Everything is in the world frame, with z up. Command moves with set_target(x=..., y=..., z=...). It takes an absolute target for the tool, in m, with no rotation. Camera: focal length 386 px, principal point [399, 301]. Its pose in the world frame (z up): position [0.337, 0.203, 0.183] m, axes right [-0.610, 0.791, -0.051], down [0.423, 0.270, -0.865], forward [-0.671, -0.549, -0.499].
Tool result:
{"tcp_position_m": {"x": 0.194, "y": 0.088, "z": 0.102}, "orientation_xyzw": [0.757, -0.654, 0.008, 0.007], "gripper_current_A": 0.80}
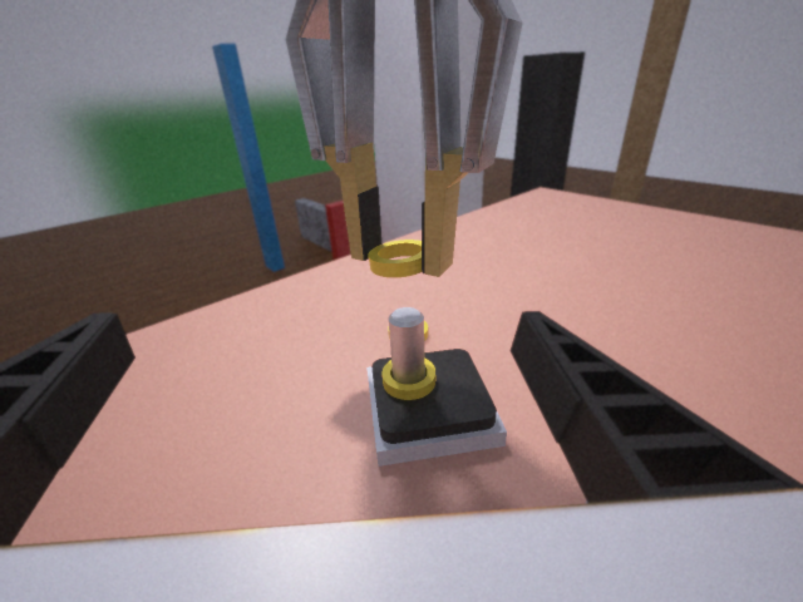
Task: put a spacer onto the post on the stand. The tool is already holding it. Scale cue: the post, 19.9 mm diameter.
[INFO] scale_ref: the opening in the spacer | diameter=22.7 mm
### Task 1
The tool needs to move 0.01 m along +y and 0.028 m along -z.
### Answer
set_target(x=0.194, y=0.098, z=0.074)
